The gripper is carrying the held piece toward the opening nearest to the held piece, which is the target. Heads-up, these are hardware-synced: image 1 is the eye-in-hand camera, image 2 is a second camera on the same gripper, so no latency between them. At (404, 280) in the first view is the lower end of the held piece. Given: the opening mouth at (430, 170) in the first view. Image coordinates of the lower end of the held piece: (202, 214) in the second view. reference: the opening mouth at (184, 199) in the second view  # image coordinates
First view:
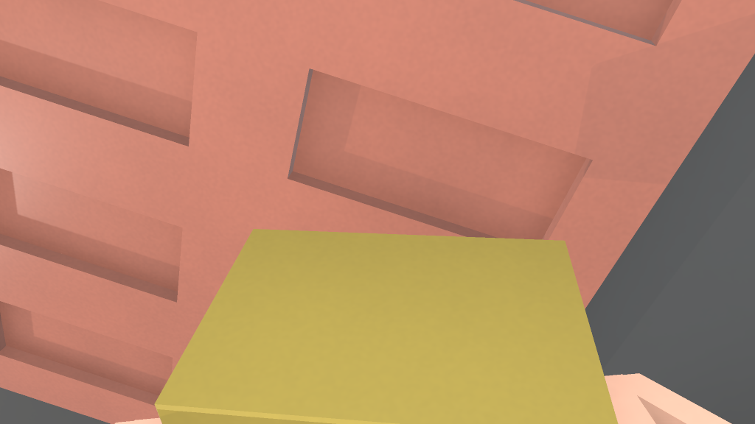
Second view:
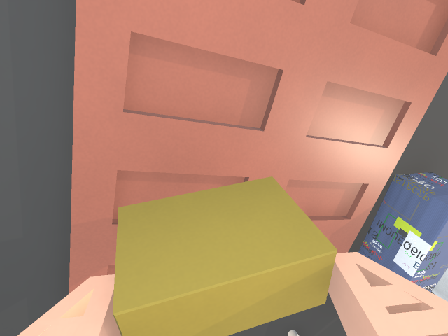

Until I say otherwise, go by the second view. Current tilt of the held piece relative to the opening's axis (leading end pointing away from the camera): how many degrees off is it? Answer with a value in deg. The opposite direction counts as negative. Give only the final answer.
+1
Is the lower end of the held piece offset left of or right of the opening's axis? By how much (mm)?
3.1 mm right
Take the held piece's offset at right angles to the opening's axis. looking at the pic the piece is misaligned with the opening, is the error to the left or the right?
to the right
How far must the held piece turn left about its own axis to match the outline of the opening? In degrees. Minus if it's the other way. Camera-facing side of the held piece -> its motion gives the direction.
-17
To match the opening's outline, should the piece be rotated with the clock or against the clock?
with
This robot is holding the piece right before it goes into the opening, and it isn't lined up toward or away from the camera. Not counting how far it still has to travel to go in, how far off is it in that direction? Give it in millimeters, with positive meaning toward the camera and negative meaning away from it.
+6.7 mm
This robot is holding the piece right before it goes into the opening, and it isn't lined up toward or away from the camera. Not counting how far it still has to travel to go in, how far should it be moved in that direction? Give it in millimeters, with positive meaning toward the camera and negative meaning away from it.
-6.7 mm
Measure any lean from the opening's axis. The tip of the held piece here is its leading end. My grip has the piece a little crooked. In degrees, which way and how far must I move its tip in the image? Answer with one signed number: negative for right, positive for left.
3°
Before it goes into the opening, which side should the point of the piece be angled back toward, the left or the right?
It should be angled back toward the left.
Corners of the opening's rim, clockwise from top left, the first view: (309, 68), (592, 160), (537, 259), (287, 178)
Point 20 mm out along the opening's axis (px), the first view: (414, 245)
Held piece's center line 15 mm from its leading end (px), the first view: (393, 369)
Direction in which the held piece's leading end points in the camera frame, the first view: [0.12, -0.53, 0.84]
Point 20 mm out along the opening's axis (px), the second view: (201, 241)
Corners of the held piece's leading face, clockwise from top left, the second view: (118, 206), (271, 175), (269, 220), (132, 253)
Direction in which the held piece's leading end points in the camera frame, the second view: [-0.29, -0.46, 0.84]
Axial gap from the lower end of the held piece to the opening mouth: 17.9 mm
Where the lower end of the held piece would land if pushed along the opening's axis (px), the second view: (186, 179)
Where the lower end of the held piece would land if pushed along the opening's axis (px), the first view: (419, 210)
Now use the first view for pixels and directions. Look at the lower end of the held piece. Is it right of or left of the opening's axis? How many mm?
0.3 mm left
